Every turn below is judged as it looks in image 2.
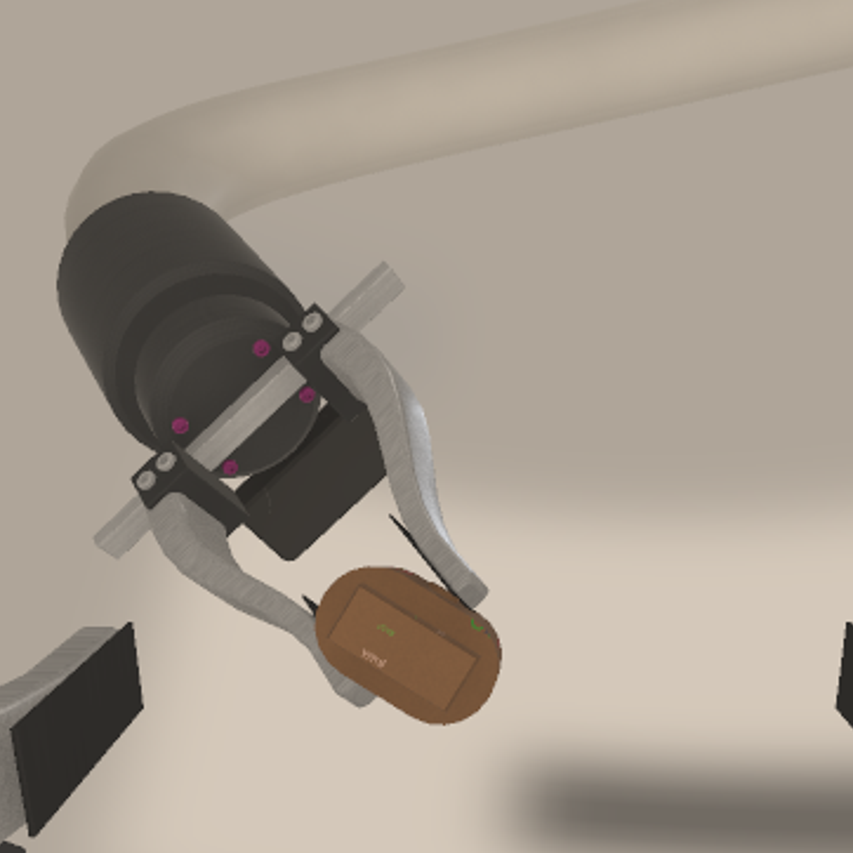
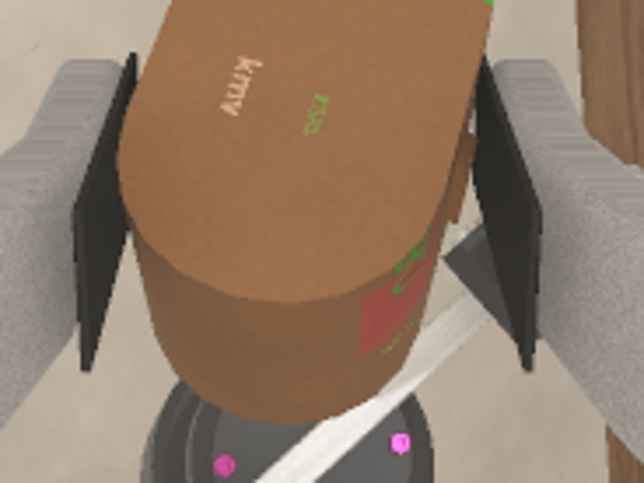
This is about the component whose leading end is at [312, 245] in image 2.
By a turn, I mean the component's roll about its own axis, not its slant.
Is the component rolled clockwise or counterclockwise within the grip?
Clockwise

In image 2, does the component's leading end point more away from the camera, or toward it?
Away
